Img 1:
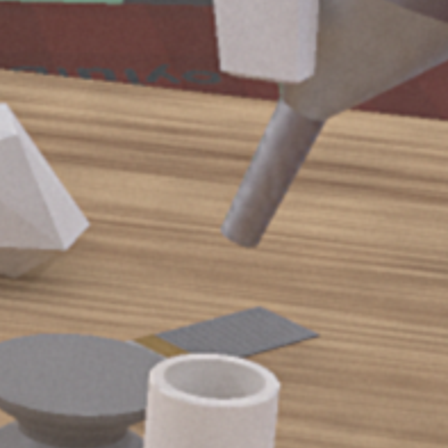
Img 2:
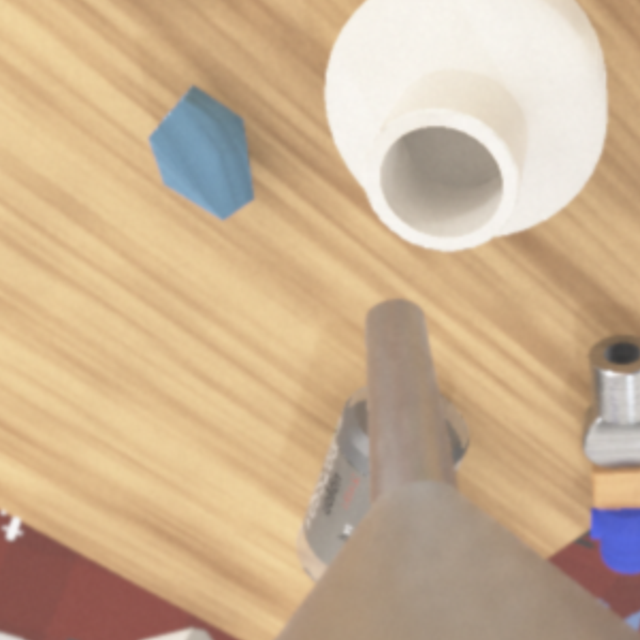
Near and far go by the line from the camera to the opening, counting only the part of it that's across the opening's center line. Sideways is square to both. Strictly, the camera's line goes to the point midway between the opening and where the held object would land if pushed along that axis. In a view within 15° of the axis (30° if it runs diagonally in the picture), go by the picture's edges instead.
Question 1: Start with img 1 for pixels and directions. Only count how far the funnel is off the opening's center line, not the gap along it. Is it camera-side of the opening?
Yes.

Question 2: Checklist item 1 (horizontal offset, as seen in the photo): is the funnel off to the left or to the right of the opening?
Right

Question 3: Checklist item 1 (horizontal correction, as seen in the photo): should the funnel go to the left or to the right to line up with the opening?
Left

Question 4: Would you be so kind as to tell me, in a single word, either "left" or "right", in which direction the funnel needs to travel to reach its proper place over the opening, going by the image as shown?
left

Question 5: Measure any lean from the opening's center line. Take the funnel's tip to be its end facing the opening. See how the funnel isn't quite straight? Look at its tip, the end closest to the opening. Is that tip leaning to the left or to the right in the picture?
Left

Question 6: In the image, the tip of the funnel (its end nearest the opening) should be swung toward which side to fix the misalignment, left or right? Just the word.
right

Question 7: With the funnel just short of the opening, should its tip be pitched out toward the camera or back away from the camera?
Out toward the camera
